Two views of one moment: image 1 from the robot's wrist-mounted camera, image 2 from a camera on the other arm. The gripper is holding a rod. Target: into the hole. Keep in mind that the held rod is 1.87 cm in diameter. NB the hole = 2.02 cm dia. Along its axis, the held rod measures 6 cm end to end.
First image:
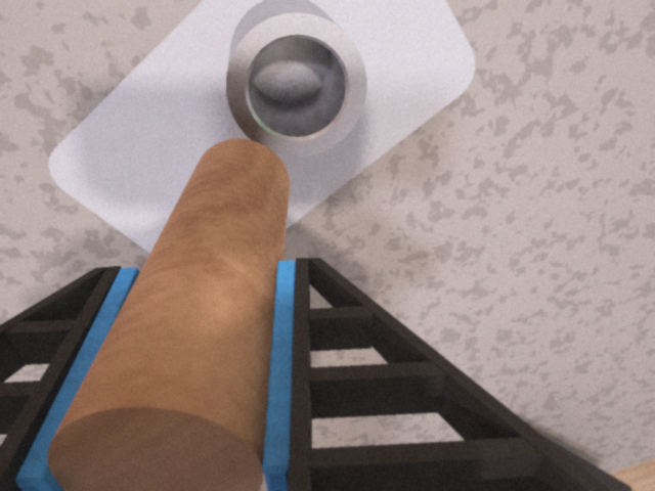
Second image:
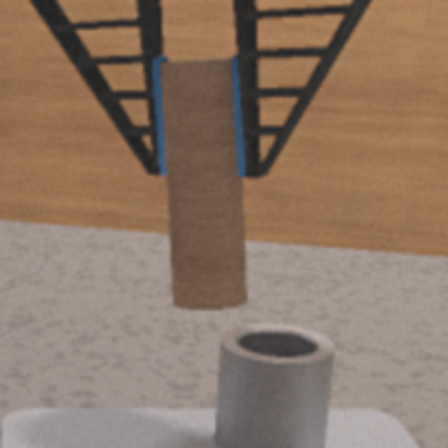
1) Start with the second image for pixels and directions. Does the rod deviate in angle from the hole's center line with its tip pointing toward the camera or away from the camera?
toward

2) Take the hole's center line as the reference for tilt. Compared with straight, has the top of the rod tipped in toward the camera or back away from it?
It has tipped 4 degrees back away from the camera.

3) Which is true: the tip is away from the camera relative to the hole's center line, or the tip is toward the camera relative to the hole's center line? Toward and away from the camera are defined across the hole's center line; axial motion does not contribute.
toward

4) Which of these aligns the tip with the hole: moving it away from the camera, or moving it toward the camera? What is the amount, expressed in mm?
away, 7.3 mm

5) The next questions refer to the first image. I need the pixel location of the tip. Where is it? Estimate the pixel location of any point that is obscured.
[242, 184]

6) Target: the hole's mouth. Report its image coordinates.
[298, 91]

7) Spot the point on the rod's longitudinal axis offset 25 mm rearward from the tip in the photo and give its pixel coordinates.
[222, 255]

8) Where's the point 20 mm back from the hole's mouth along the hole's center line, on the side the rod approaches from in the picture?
[309, 124]

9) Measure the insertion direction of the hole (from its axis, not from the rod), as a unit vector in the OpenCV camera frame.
[-0.15, -0.56, 0.82]

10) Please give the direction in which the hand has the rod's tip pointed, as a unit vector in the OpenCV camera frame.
[-0.03, -0.55, 0.83]

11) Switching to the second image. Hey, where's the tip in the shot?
[209, 301]

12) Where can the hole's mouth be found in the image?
[277, 342]

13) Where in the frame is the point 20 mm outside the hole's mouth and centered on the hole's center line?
[283, 268]

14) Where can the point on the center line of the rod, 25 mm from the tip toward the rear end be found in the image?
[205, 203]

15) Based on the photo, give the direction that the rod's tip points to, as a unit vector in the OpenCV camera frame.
[0.06, 0.98, 0.21]

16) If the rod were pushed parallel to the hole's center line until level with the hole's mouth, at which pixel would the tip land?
[207, 347]

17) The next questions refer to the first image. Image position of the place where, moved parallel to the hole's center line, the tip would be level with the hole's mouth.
[243, 159]

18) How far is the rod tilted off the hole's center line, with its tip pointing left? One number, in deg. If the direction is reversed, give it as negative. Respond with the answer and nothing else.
-7

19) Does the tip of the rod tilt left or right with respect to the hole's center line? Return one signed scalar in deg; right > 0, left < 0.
7
